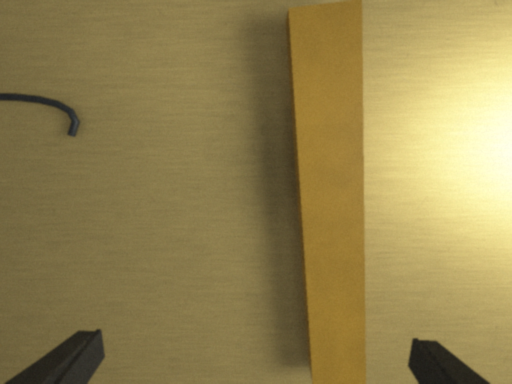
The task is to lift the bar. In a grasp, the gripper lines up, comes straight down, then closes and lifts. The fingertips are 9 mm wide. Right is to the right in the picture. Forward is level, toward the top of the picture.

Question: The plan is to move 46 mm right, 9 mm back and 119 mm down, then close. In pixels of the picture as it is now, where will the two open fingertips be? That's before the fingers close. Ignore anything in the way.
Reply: [268, 222] and [384, 224]

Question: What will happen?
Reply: It's held firmly, and lifts cleanly.
